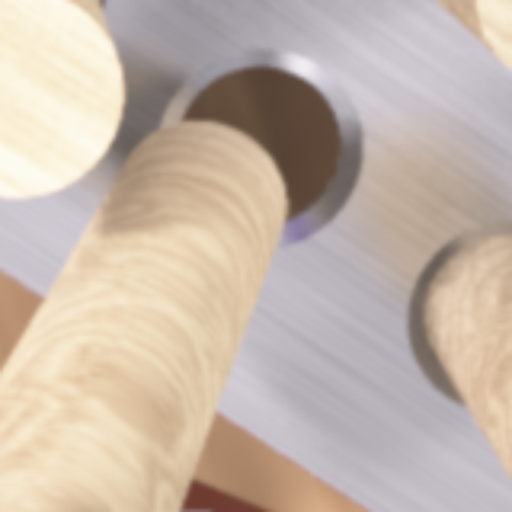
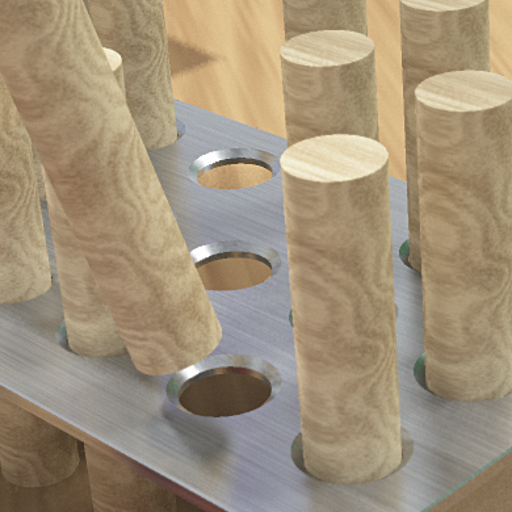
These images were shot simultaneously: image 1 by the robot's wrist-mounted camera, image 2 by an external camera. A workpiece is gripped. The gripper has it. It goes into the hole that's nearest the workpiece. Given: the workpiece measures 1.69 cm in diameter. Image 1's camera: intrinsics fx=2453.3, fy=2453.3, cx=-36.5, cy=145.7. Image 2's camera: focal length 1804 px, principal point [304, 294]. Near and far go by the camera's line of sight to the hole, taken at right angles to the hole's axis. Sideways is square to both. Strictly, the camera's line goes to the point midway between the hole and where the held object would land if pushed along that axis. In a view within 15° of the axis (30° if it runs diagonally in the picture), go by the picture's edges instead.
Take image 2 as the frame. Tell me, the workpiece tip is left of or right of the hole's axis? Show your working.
Tip at [177, 346], hole at [224, 384]
Gap along the axis ≈ 9.8 mm
Pushed straight in, it lands at [183, 391]
Its miss has a component of 41.4 px left
Scale that way ≈ 5.49 px/mm
Offset = 41.4 / 5.49 = 7.5 mm
=> left
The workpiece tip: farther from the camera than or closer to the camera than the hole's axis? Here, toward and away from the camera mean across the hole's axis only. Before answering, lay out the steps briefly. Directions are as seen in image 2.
Image 2: tip at [177, 346], hole at [224, 384]
Image 1: tip at [200, 202], hole at [260, 150]
Let g be the gap along the axis, d the offset away from image 2's camera, and s the offset to the right in image 2
s ≈ -7.5 mm
In image 2 it looks 7.8 mm out along the axis: 0.84 g + 0.54 d + 0.01 s = 7.8
In image 1 it looks 1.9 mm out along the axis: 0.26 g - 0.95 d + 0.19 s = 1.9
Solving: g = 9.9 mm, d = -0.8 mm
=> closer
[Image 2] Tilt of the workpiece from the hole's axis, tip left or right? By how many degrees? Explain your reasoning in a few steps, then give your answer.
Tip at [177, 346]
50 mm back along its center line: [72, 106]
If it were straight, that would be at [147, 89]
The difference has a component of 77.3 px left
At about 6.06 px/mm, that's 77.3 / 6.06 = 12.8 mm
Its back end leans asin(12.8 / 50) = 15° that way, so its tip points right
=> right, 15°
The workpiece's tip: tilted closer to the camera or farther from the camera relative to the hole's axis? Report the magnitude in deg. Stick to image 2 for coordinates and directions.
0°
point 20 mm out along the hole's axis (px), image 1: [285, 200]
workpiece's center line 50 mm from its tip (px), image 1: [106, 401]
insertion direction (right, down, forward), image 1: [0.00, -0.23, 0.97]
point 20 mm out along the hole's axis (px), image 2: [214, 289]
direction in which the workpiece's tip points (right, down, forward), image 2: [0.31, 0.81, 0.50]
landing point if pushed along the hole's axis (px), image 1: [191, 178]
